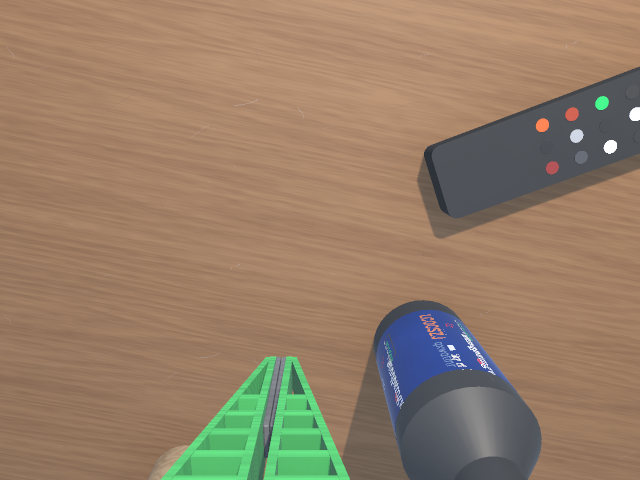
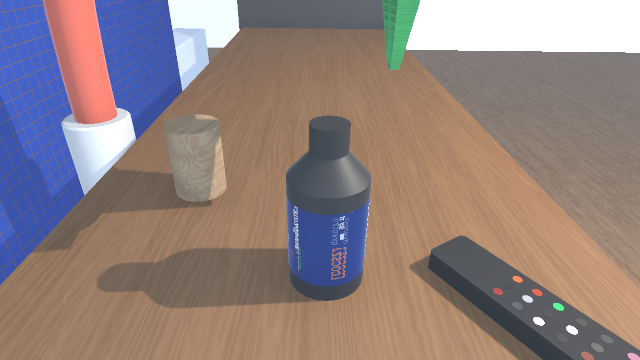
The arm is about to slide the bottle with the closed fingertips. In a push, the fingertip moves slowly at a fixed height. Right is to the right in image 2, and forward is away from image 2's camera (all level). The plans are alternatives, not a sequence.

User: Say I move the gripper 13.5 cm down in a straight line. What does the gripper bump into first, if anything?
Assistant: Nothing

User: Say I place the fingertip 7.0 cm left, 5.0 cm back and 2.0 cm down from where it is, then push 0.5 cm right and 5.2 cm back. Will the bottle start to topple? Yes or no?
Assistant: Yes
